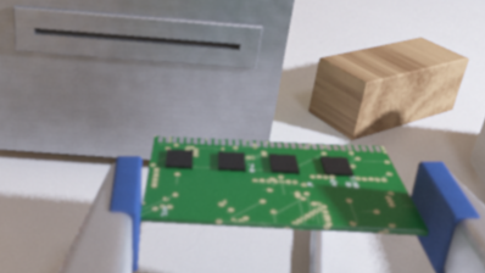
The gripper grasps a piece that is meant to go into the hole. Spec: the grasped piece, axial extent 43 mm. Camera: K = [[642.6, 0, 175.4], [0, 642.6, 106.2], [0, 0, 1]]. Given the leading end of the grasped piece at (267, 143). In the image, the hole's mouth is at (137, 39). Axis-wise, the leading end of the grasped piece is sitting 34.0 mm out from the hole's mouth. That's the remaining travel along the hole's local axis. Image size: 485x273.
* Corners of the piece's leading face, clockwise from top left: (158, 135), (378, 145), (378, 150), (158, 140)
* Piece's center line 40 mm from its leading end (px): (281, 220)
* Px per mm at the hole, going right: 3.1
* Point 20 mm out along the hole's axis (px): (134, 64)
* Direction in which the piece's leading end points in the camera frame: [0.05, -0.40, 0.92]
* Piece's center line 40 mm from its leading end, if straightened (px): (289, 232)
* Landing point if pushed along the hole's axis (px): (254, 90)
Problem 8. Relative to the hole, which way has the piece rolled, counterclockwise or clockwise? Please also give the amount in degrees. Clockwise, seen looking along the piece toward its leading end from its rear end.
Counterclockwise, 4°
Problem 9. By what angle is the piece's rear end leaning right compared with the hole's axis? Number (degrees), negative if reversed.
-3
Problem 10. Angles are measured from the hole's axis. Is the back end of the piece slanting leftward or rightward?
It slants leftward.
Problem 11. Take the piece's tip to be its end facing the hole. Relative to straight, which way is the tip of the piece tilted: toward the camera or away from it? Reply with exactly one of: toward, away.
away
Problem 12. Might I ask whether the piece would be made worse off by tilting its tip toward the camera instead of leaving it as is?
No
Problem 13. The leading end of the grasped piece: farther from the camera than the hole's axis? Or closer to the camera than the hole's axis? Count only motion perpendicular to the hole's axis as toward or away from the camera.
Farther
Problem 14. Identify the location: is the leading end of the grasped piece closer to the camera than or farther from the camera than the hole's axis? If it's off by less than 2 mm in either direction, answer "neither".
Farther
